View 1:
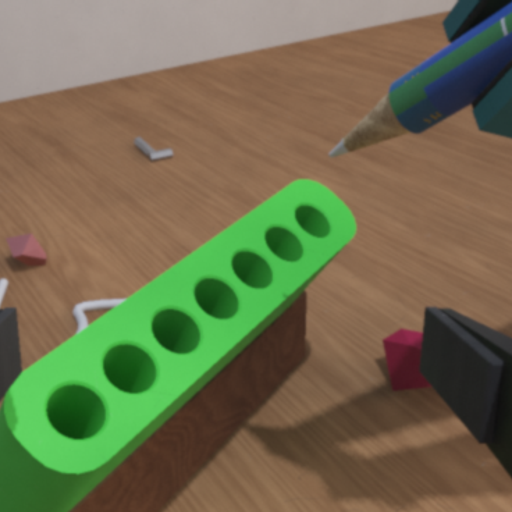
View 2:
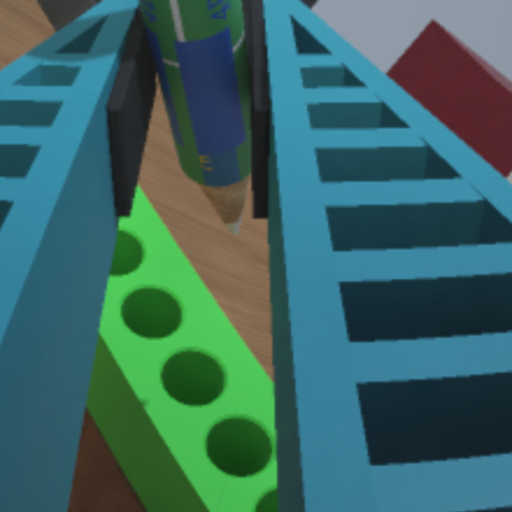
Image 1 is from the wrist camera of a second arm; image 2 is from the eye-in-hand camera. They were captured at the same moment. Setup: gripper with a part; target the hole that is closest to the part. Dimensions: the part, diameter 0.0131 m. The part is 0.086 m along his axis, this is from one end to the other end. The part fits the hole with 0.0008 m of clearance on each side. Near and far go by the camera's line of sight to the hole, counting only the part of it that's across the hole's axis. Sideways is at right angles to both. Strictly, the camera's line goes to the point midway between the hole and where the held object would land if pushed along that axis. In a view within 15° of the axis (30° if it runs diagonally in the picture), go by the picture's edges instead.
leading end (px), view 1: [330, 155]
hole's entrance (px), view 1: [253, 268]
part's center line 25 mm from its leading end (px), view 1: [408, 106]
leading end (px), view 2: [234, 232]
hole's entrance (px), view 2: [193, 376]
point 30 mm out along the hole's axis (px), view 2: [216, 309]
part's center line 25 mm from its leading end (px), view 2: [219, 152]
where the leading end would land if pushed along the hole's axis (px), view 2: [192, 361]
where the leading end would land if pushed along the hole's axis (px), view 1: [243, 269]
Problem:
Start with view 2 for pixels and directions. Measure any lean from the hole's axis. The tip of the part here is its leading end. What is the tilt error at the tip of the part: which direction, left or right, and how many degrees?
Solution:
Right, 14°
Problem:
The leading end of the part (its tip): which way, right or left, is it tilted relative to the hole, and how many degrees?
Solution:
Right, 14°
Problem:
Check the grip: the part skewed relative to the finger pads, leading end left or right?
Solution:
right
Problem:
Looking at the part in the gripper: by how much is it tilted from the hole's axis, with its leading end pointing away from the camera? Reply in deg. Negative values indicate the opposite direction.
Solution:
11
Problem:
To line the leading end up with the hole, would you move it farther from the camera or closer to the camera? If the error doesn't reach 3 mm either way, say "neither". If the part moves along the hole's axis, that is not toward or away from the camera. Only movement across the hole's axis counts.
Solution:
closer
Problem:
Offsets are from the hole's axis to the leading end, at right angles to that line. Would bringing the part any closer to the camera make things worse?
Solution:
No
